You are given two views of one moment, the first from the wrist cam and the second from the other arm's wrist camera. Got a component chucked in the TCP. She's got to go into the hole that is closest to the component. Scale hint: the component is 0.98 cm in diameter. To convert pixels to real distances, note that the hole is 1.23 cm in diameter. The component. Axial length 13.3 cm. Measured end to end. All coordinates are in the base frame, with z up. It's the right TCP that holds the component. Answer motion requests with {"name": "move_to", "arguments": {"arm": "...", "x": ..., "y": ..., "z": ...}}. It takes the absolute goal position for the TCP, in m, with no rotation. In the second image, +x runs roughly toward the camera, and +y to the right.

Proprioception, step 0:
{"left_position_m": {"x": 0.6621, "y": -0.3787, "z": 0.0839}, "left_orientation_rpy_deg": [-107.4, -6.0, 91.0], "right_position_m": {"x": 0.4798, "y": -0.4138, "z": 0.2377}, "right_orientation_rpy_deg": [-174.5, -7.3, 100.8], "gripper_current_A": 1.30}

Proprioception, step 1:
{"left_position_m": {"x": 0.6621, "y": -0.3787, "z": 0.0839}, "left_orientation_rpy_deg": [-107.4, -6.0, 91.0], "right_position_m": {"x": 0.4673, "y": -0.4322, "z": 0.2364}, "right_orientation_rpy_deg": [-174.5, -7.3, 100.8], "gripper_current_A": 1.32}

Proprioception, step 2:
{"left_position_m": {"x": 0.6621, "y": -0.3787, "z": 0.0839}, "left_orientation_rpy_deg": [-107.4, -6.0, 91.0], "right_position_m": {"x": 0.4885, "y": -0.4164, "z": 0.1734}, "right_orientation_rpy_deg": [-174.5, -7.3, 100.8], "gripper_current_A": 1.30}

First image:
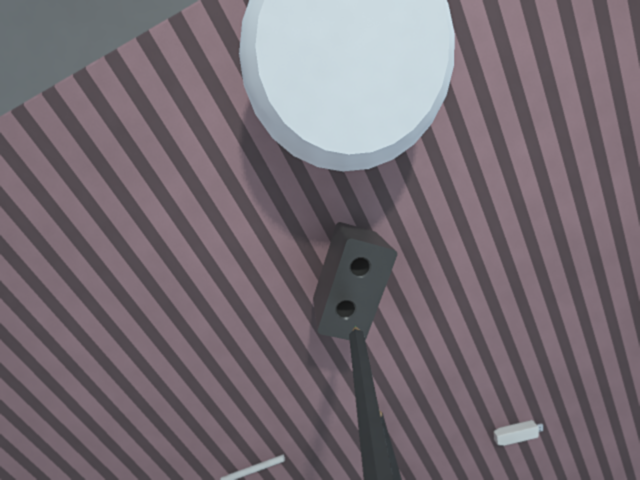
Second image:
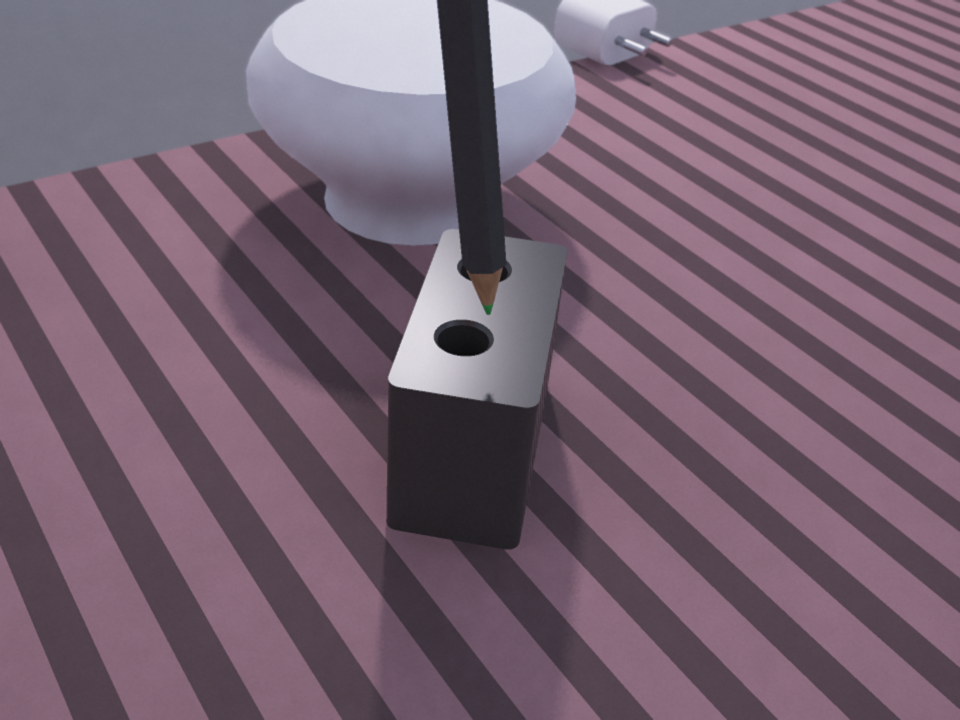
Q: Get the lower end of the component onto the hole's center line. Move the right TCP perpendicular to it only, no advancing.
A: {"name": "move_to", "arguments": {"arm": "right", "x": 0.4831, "y": -0.4216, "z": 0.1734}}
